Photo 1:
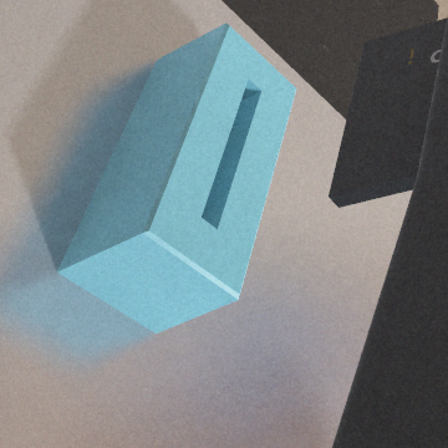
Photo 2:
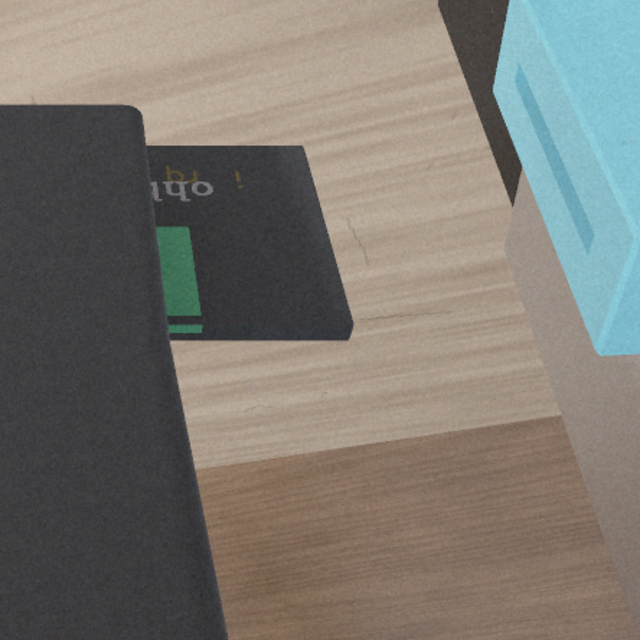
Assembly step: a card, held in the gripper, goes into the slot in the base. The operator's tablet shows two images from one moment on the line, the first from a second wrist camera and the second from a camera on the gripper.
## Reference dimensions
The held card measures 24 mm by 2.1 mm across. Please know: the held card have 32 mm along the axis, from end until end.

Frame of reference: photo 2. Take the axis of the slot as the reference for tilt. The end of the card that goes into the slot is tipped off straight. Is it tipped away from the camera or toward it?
away

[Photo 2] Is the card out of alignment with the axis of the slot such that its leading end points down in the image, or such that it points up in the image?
Down

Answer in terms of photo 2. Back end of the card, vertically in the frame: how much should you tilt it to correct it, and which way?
4°, down

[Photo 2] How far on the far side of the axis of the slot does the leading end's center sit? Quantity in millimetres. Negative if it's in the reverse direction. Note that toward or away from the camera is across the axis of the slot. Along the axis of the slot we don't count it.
-4.0

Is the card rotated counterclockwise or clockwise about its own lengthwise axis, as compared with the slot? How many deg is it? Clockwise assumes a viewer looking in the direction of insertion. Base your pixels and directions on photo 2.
2° counterclockwise
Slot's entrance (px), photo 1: (234, 148)
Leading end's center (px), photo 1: (351, 118)
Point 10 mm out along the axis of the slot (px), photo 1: (293, 120)
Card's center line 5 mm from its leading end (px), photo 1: (389, 108)
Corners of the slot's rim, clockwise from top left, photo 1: (248, 78), (261, 90), (217, 229), (201, 217)
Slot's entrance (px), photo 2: (550, 150)
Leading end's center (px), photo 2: (325, 235)
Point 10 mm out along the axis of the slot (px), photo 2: (441, 158)
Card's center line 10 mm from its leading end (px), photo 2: (219, 235)
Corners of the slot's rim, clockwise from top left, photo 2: (518, 61), (594, 234), (588, 255), (514, 82)
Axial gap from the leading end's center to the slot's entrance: 21.9 mm
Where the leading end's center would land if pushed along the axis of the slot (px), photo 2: (570, 219)
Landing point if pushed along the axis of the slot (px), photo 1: (209, 184)

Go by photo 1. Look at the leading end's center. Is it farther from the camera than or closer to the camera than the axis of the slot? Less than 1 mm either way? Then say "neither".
Closer
